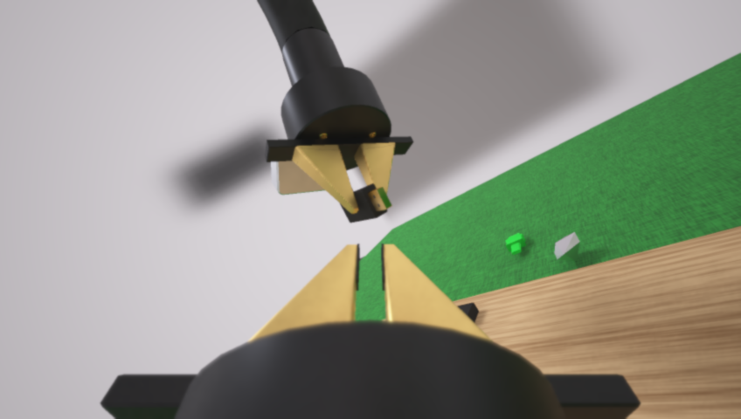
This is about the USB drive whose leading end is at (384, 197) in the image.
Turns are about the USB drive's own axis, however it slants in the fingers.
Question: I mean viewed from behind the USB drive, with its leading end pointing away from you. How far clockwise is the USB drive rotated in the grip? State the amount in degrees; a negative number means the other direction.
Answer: 20
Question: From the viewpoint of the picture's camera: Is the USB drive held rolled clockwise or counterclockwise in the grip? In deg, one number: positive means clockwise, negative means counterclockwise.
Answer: -20
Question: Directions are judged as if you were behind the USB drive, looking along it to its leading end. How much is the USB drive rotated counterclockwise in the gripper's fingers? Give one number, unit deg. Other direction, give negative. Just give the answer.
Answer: -20
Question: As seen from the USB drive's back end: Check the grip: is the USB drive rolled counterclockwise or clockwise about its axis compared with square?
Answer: clockwise
